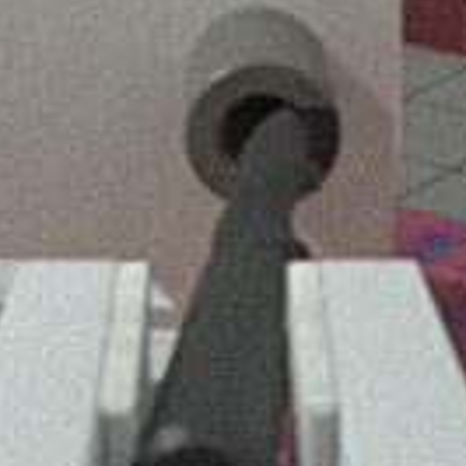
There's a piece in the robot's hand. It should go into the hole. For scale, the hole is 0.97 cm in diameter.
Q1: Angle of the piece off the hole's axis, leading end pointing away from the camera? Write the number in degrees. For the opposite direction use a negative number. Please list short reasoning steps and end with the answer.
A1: Leading end at [287, 148]
50 mm back along its center line: [244, 315]
If it were straight, that would be at [312, 359]
The difference has a component of 47.1 px towards the camera
At about 11.31 px/mm, that's 47.1 / 11.31 = 4.2 mm
Its back end leans asin(4.2 / 50) = 5° that way, so its leading end points away from the camera
=> 5
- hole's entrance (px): [262, 136]
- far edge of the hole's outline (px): [266, 176]
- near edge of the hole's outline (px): [258, 96]
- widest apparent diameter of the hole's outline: 84 px
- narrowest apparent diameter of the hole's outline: 79 px
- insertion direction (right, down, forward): [0.00, -0.21, 0.98]
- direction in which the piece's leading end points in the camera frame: [0.11, -0.14, 0.98]
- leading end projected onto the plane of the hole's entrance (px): [285, 131]
